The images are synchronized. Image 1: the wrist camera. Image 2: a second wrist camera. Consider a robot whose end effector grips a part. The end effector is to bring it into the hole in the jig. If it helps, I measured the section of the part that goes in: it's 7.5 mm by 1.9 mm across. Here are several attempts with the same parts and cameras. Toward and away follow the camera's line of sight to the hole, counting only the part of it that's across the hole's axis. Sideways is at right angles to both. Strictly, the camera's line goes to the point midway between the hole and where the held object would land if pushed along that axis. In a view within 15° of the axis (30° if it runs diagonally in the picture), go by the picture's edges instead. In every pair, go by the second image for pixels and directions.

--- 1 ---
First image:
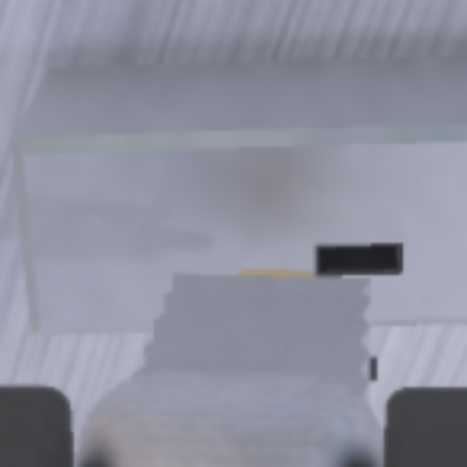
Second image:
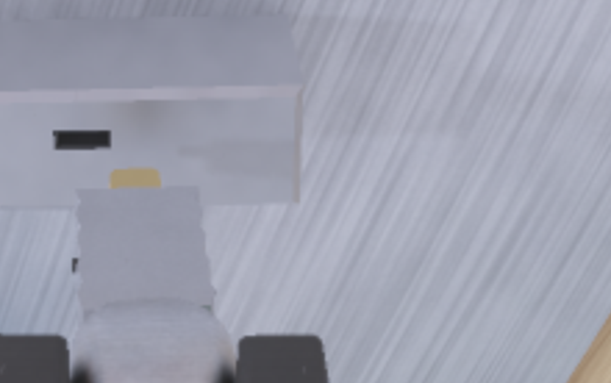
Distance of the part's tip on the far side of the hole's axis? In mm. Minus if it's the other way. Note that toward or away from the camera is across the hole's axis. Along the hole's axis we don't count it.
0.8

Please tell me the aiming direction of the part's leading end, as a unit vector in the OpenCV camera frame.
[-0.08, -0.52, 0.85]

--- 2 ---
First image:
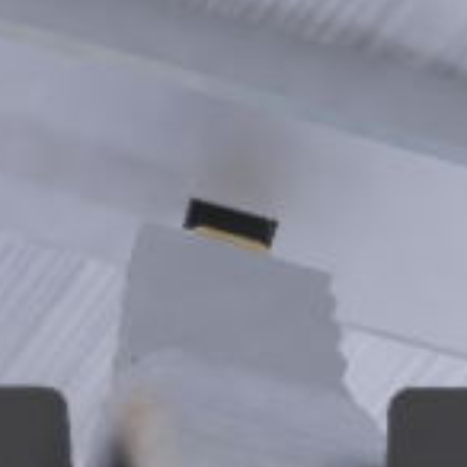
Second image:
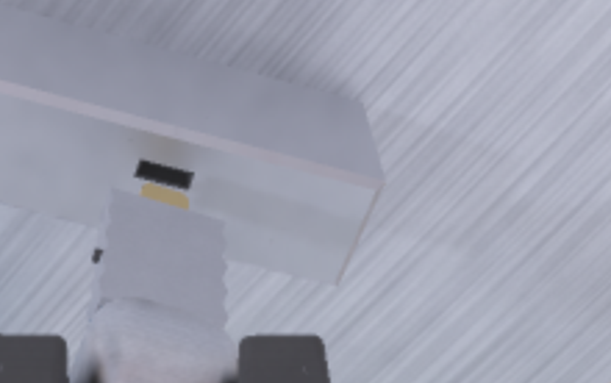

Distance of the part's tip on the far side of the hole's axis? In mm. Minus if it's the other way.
0.1

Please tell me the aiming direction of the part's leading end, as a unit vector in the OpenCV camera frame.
[0.02, -0.45, 0.89]

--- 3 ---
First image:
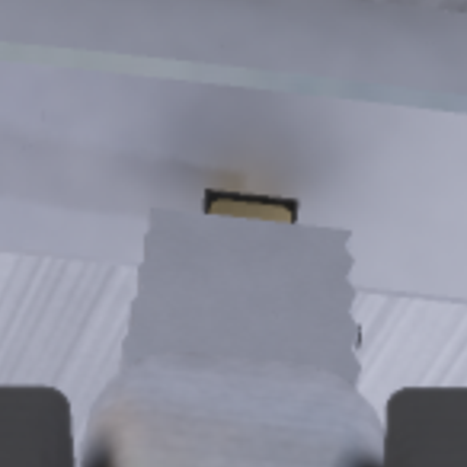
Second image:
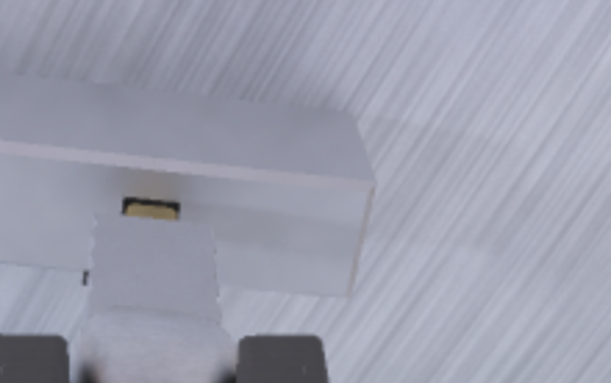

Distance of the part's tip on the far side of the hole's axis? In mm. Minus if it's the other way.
0.1

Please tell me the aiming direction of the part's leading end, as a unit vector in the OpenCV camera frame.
[-0.03, -0.39, 0.92]

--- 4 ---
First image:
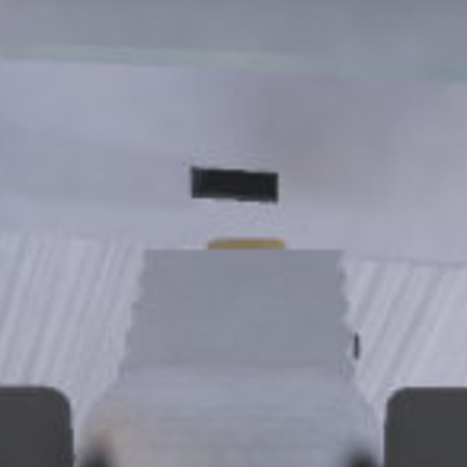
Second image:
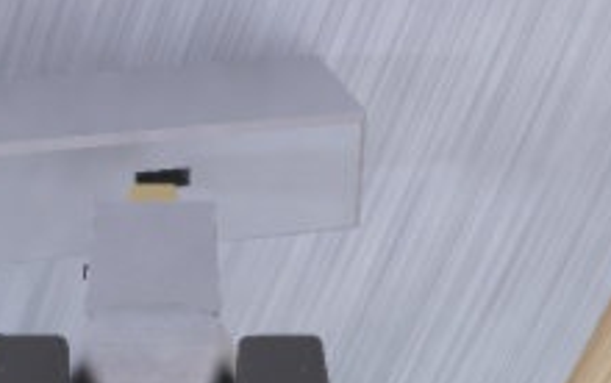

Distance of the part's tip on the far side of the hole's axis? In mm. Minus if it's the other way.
-3.4

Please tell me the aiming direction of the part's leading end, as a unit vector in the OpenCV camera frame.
[-0.02, -0.46, 0.89]

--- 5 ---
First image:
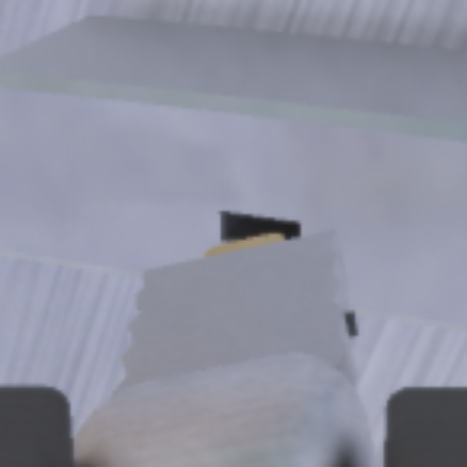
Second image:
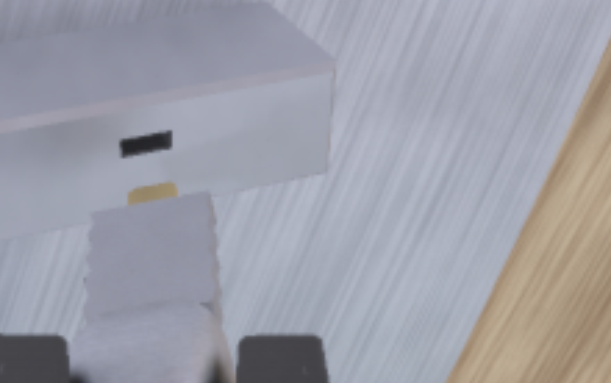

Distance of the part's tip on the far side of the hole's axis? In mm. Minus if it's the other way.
0.6

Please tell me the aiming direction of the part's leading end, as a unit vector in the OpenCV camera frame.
[-0.02, -0.46, 0.89]

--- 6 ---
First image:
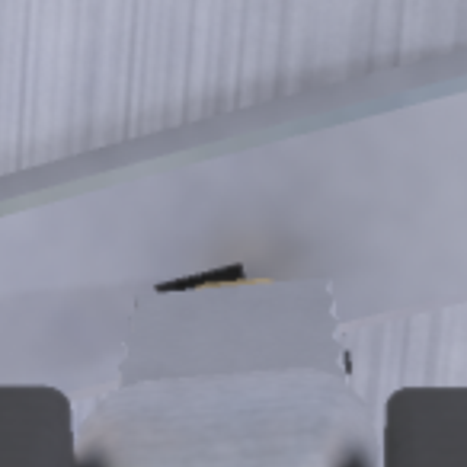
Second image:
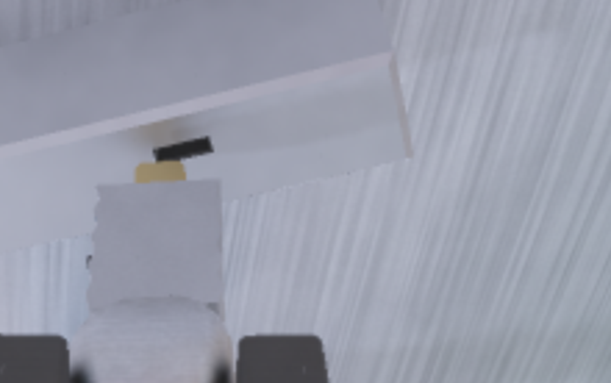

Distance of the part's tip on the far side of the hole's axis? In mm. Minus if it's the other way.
0.5

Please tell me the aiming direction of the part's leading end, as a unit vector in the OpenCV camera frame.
[0.00, -0.54, 0.84]
